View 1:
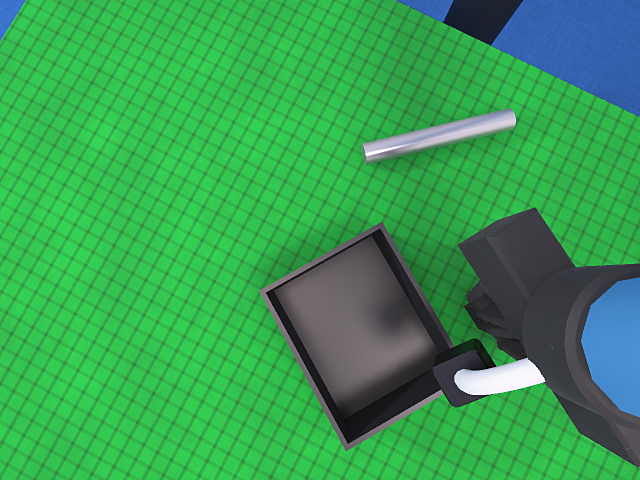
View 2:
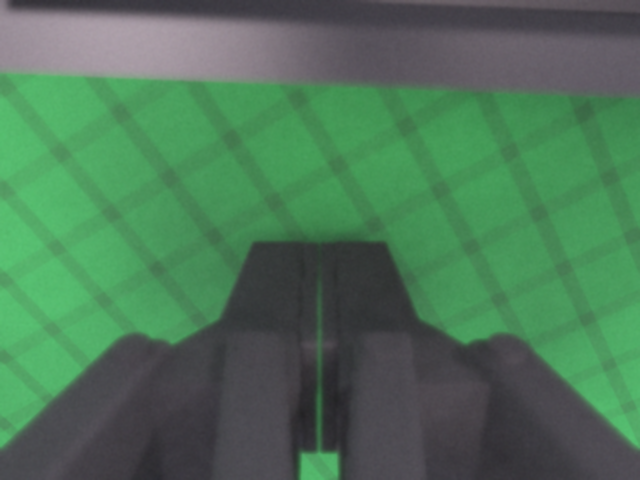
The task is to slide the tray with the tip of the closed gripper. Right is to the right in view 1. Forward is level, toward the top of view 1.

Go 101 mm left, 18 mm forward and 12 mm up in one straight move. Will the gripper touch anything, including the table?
Yes
